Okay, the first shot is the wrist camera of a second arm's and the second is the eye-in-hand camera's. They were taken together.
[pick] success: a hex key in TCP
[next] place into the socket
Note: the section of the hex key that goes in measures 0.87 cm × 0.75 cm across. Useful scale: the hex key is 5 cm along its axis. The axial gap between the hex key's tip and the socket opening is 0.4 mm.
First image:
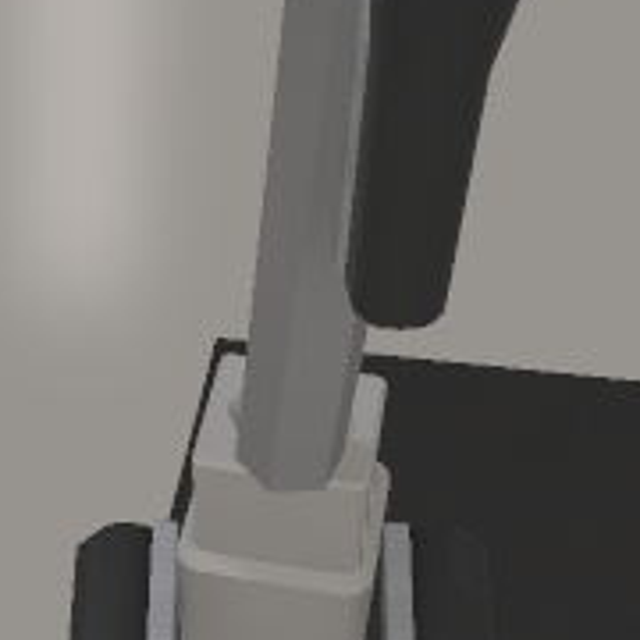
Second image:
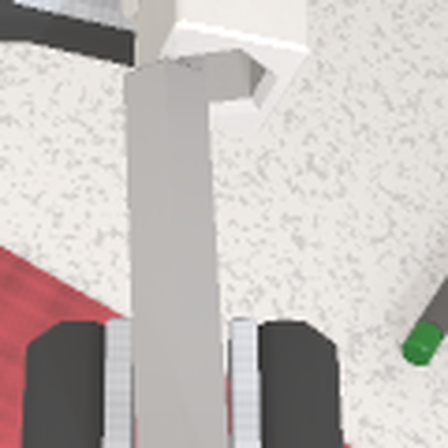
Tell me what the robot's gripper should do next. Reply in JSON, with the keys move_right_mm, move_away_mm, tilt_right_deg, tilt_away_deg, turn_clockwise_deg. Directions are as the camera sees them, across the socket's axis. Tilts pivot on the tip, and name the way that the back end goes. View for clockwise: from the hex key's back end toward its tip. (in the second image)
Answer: {"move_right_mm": 5.1, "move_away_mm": 1.1, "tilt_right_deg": -2, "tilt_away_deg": -4, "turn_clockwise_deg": 18}
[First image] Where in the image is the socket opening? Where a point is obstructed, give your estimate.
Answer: (292,416)
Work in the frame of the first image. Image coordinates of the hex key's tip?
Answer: (288,460)
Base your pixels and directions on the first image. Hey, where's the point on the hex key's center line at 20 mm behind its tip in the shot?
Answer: (319,259)
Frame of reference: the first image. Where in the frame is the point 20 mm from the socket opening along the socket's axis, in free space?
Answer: (304,223)
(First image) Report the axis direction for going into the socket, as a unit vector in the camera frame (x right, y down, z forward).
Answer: [-0.04, 0.61, 0.79]
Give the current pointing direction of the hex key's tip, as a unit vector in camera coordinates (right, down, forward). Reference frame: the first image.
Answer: [-0.10, 0.65, 0.76]
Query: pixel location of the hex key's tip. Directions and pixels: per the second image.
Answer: (164,82)
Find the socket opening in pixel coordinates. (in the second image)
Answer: (219,84)
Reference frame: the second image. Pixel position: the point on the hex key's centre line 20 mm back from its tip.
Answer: (174,279)
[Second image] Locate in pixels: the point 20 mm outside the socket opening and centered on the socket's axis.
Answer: (223,273)
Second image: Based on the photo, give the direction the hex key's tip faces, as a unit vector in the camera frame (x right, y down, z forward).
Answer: [-0.05, -0.93, 0.36]
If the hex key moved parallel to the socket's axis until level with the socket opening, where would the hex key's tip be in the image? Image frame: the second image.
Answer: (164,78)
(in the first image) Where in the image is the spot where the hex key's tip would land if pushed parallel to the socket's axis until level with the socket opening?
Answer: (288,464)
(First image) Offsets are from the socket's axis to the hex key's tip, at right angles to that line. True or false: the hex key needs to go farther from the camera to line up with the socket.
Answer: True
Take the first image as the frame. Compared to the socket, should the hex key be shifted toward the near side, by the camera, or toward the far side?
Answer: Toward the far side, 5 mm.
